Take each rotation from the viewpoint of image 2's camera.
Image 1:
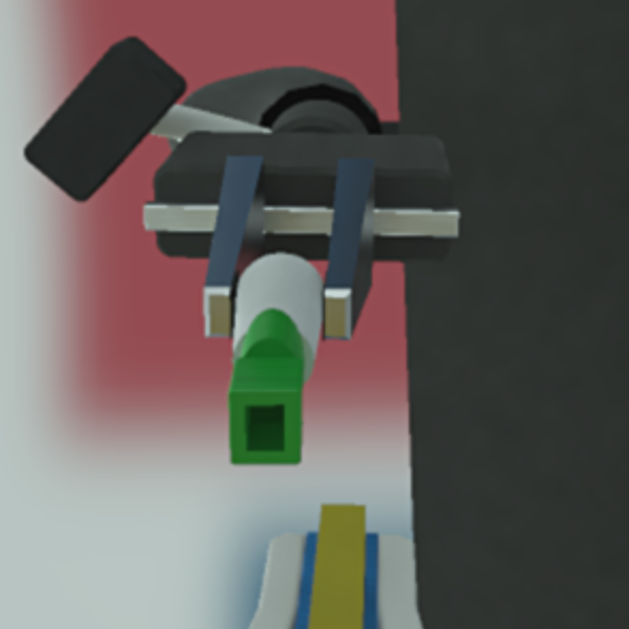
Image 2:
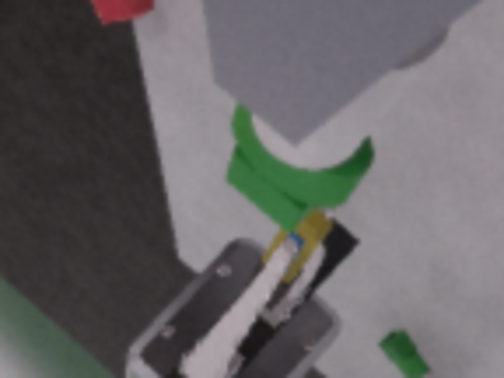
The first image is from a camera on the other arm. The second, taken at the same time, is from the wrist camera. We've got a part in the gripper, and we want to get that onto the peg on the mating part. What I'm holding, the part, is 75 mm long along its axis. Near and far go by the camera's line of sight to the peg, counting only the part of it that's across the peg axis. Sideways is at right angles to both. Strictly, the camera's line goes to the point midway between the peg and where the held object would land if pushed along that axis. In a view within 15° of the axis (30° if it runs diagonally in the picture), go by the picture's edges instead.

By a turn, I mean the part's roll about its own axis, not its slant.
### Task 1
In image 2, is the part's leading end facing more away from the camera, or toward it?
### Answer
Away
